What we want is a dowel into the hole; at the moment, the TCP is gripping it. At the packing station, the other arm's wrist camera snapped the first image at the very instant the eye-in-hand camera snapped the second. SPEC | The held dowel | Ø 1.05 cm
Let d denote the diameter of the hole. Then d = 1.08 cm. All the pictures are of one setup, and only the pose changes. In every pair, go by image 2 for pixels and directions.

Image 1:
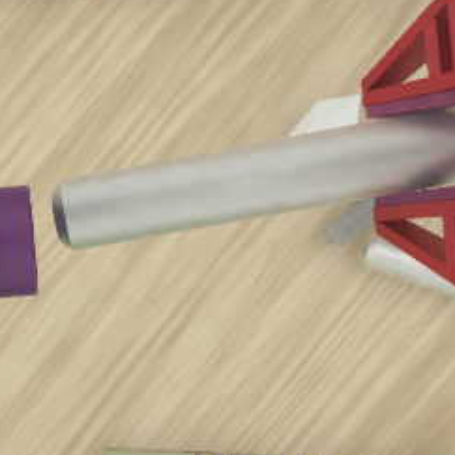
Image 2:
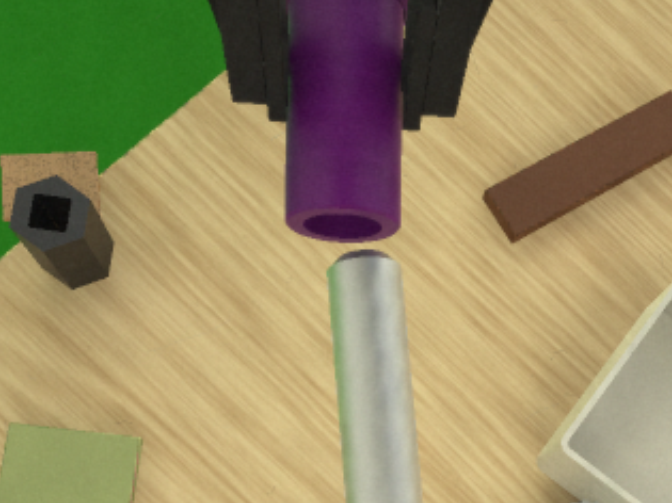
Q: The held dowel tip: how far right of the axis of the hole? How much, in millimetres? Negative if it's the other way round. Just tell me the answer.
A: 2.9

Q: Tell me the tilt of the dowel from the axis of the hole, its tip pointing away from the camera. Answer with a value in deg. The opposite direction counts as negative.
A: 5

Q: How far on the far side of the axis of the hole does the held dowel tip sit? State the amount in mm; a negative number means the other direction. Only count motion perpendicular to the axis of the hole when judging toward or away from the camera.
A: 3.4

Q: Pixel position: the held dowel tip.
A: (363, 258)

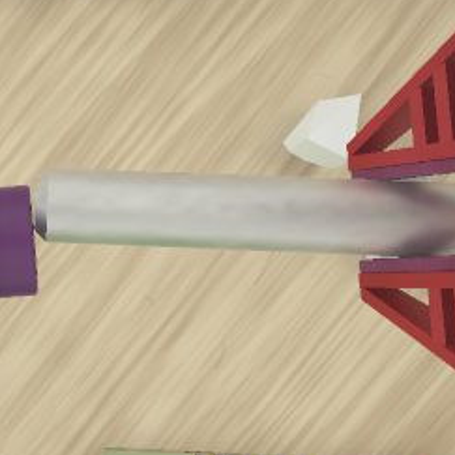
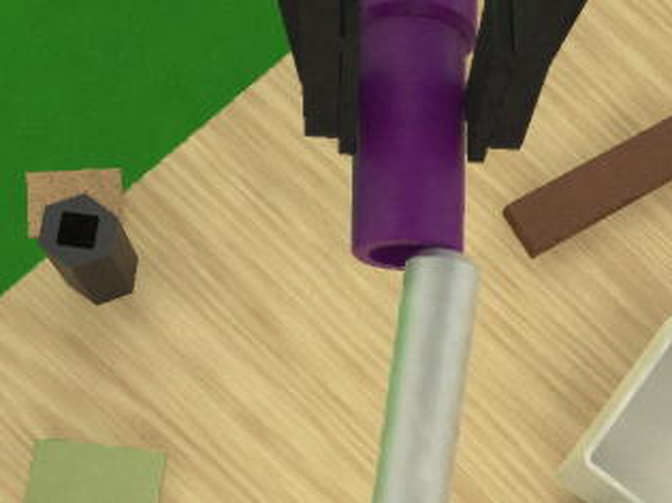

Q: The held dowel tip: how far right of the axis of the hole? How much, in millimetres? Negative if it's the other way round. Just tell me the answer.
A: 5.2

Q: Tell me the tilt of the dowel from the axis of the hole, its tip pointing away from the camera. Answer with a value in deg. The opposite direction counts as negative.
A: 0

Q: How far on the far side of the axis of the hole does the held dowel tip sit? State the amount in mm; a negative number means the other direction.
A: -2.0

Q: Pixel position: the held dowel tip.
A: (444, 256)

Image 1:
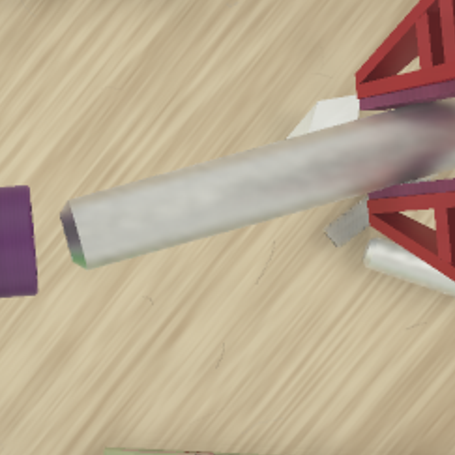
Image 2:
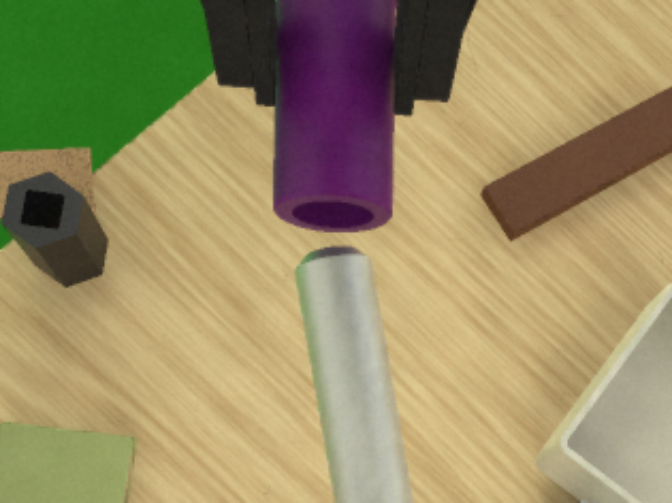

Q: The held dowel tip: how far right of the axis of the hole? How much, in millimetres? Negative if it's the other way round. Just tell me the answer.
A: -0.2

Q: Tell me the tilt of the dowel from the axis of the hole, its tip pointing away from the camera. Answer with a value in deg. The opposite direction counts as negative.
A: -1

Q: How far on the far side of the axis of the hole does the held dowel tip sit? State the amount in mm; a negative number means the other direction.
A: 2.2

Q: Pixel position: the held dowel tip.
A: (331, 254)

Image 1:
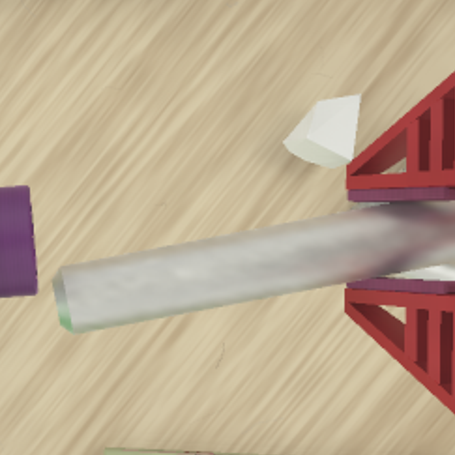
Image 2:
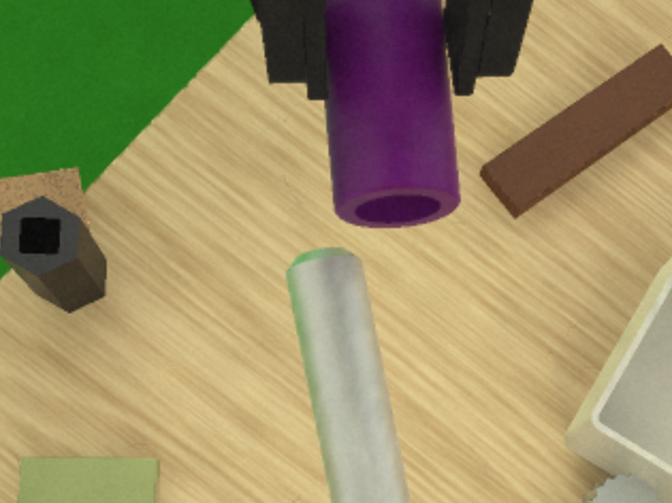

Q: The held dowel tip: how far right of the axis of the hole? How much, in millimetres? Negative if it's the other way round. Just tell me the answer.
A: -10.4

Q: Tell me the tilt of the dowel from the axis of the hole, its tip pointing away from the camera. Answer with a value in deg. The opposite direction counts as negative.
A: -1

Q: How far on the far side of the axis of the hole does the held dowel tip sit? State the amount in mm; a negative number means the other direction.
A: 9.7

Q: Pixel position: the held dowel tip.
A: (321, 255)

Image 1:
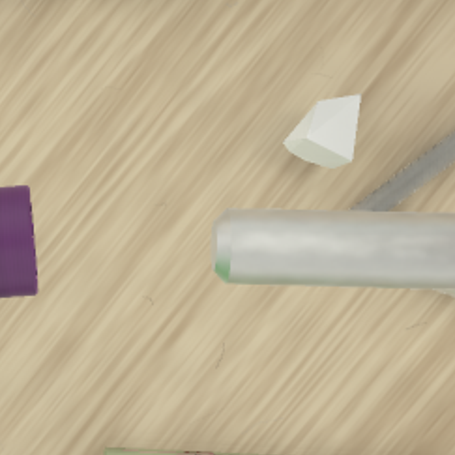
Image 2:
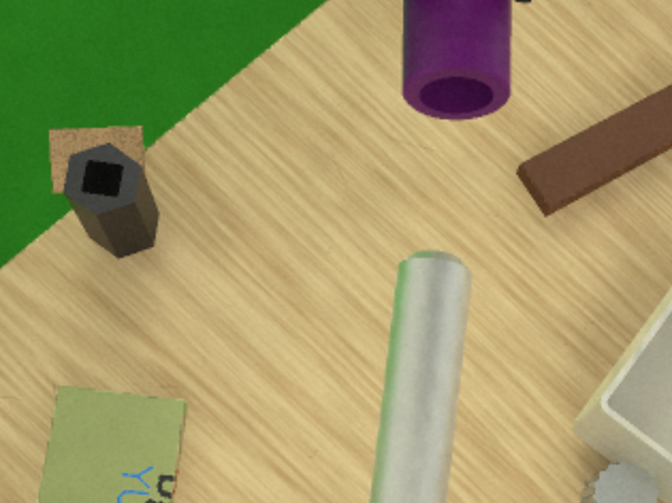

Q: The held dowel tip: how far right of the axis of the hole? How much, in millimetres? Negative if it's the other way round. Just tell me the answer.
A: -2.6

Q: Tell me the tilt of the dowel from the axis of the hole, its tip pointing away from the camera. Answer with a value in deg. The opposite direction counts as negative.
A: 2

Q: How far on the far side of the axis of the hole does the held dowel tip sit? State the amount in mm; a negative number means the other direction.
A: -2.5

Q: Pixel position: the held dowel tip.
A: (436, 259)
